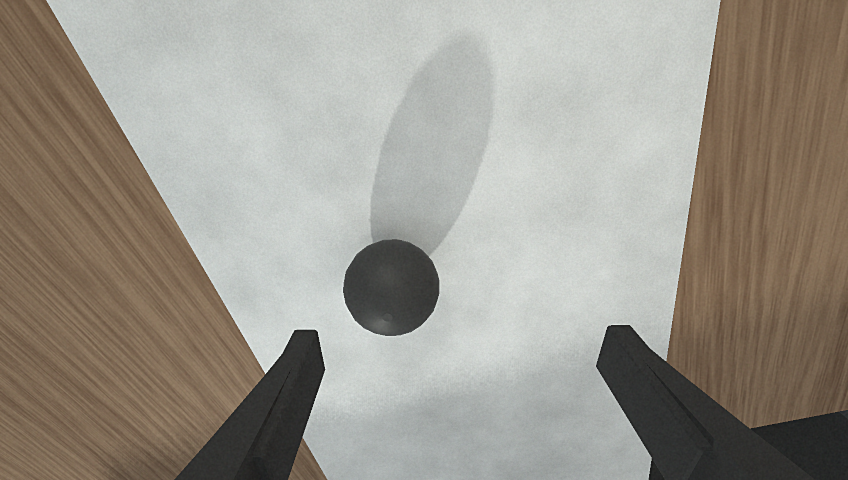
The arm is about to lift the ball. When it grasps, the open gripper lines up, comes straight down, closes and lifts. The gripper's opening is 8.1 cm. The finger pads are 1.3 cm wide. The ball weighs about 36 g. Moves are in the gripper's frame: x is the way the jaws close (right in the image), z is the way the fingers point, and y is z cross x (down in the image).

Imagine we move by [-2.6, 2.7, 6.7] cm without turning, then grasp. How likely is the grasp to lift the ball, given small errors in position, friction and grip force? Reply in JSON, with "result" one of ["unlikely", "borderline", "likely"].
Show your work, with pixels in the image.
Open fingertips: [315, 293] and [472, 291]
Their height above the table: 2.6 cm
Way in: clear.
The fingers overlap it by 2.3 cm from their tips.
Width at the pads: 4.7 cm
Once gripped, the pads press on it about 10° from head-on.
Weight: about 36 g
Center of mass: [392, 286], 0.3 cm horizontally from the middle of where it's gripped
The pads can hold that.
Answer: {"result": "likely"}

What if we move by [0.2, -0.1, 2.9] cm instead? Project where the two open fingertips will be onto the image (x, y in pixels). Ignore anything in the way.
[349, 291] and [568, 288]

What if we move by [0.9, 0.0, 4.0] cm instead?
[372, 276] and [574, 273]
